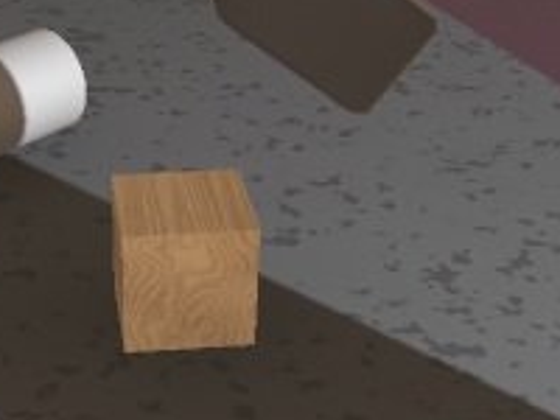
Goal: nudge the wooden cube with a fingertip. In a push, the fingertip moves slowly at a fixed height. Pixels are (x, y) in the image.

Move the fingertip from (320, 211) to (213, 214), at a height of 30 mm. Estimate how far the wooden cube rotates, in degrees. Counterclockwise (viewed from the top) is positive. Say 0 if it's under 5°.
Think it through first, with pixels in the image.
In the image, it goes mostly left.
The center of mass is at (182, 259). Projected to the push's height, it's at (182, 216).
The push's line passes through the center of mass.
Pushing left, through the center of mass, slides it with almost no turn.
Answer: 0
